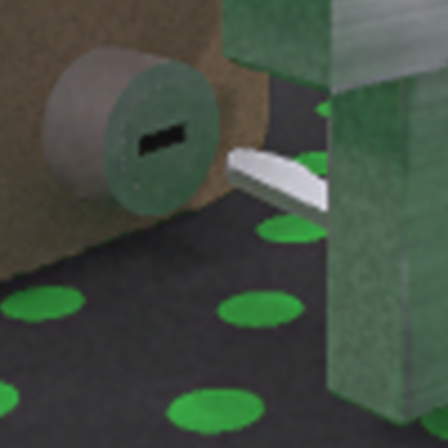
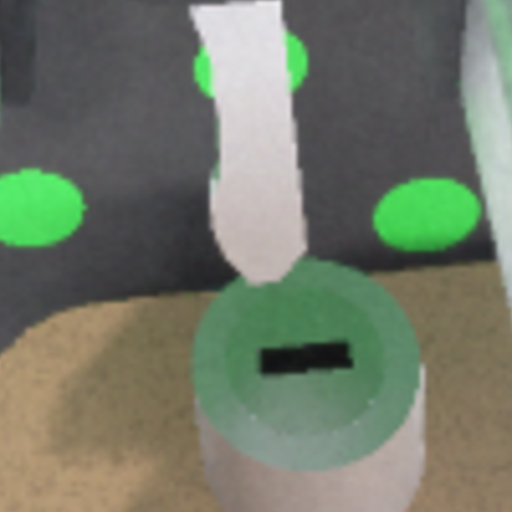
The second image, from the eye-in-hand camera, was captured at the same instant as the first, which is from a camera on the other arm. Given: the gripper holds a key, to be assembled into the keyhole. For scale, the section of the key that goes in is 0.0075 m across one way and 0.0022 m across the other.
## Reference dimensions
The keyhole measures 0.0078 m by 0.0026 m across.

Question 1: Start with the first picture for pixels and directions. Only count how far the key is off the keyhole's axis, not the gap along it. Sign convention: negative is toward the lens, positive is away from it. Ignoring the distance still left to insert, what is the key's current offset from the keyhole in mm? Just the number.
3.1

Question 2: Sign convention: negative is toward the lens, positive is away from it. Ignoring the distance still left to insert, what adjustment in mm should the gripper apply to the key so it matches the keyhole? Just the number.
-3.1

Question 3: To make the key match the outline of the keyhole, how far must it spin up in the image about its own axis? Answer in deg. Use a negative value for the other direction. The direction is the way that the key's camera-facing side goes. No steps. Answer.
-2

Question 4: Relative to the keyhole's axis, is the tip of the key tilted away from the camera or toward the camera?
toward

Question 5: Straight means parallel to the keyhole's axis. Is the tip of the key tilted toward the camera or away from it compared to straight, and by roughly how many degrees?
Toward the camera, 4°

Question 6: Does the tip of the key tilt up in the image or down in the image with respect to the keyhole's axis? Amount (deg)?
up, 7 deg

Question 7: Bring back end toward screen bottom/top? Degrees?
Toward screen top, 7°

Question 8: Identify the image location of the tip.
[233, 159]

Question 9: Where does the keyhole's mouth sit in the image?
[163, 138]

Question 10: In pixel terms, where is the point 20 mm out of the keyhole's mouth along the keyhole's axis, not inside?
[279, 171]

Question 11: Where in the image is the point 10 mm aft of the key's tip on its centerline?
[293, 187]

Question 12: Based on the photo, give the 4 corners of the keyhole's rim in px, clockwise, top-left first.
[138, 136], [185, 121], [187, 140], [139, 157]

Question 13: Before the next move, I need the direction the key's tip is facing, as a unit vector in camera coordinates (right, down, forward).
[-0.73, -0.29, 0.62]

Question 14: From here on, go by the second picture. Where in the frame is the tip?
[263, 272]

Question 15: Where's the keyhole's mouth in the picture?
[304, 358]

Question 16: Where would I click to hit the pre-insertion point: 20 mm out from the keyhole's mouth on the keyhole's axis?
[291, 195]

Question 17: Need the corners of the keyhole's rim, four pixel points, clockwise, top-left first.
[257, 349], [348, 339], [353, 368], [260, 377]

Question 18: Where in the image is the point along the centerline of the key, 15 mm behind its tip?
[246, 123]

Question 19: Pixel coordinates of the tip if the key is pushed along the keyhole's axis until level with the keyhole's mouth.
[270, 346]

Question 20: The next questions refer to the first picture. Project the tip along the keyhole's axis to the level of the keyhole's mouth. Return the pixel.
[180, 144]

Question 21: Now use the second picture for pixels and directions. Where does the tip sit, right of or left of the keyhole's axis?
left

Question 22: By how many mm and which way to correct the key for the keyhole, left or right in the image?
2.8 mm right
